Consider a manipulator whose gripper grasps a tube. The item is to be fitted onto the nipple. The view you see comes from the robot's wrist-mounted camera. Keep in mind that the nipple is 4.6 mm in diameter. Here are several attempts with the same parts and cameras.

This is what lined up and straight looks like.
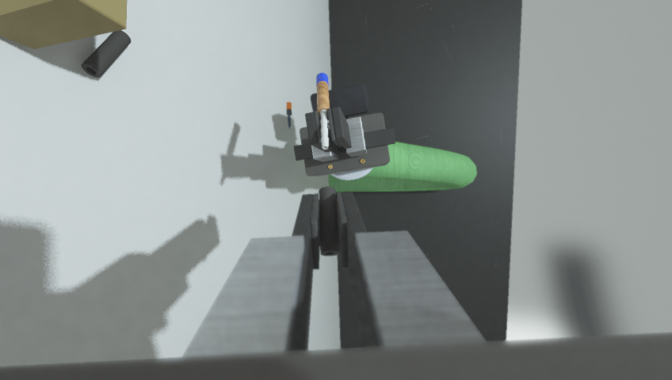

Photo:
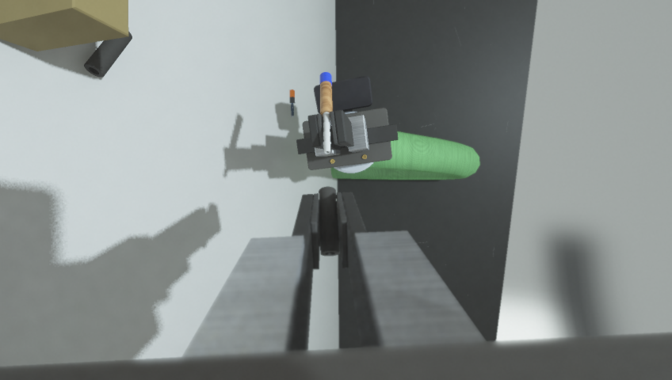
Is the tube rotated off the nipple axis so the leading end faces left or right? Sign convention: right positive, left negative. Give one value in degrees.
-1
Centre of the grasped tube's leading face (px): (327, 190)

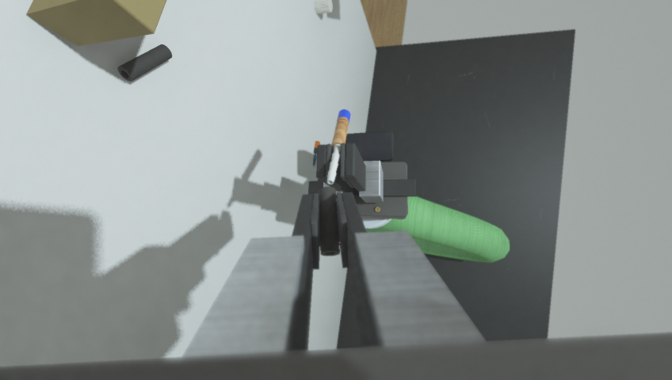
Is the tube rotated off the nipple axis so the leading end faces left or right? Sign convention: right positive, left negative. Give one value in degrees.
-13
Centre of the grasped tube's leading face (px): (327, 190)

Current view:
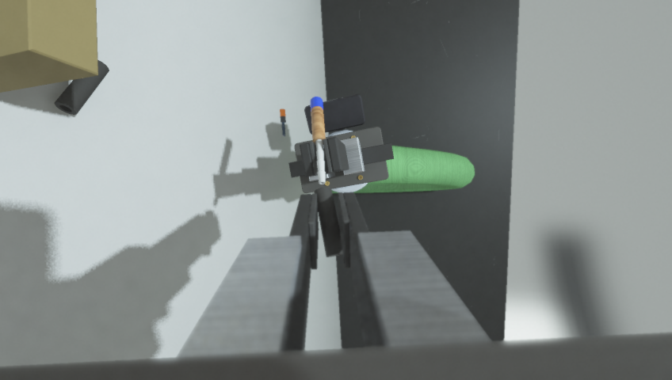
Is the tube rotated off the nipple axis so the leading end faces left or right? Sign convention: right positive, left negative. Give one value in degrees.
-7
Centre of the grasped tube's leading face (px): (322, 190)

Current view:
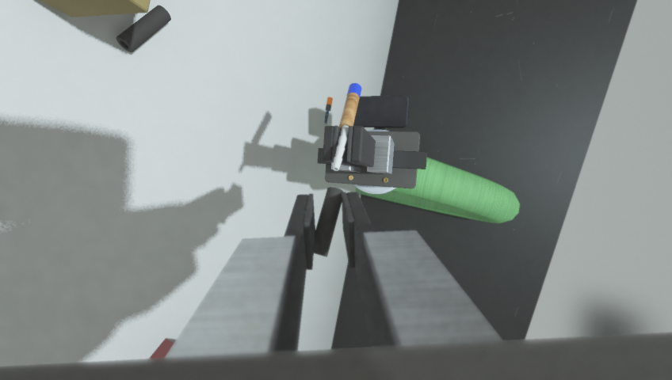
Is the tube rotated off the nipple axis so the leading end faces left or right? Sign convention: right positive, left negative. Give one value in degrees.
2
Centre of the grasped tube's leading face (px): (336, 190)

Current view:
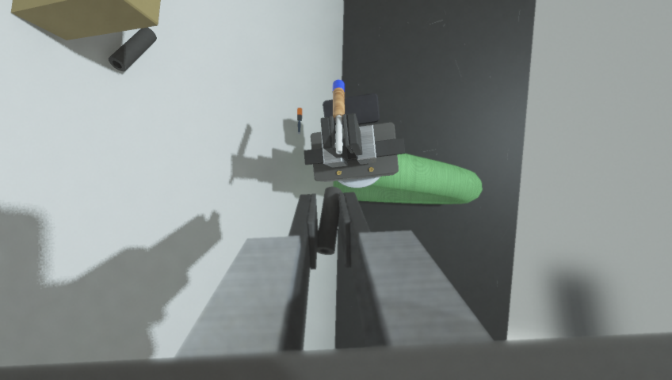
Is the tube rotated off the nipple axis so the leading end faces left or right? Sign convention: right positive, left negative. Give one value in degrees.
6
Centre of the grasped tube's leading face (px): (333, 191)
